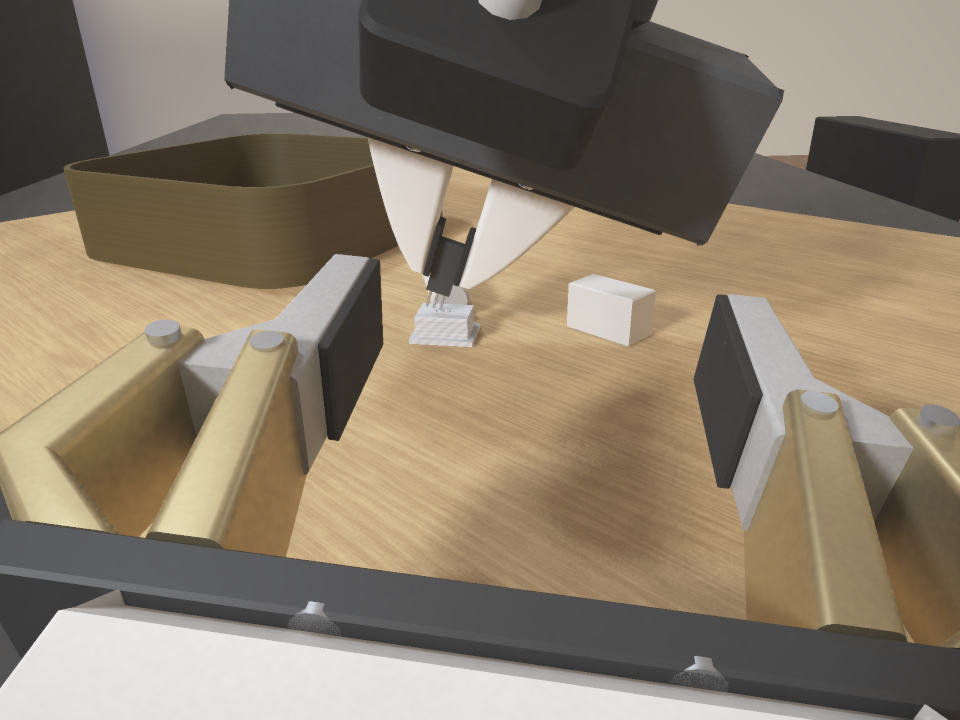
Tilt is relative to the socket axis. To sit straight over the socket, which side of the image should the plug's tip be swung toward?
Right

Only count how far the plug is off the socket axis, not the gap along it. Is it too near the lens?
Yes

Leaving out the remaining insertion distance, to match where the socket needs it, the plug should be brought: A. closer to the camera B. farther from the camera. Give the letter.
B

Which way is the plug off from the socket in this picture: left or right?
left

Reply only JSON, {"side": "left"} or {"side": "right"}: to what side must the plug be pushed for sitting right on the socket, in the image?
{"side": "right"}

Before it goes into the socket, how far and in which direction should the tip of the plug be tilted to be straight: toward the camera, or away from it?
12° toward the camera

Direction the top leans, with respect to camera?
Toward the camera.
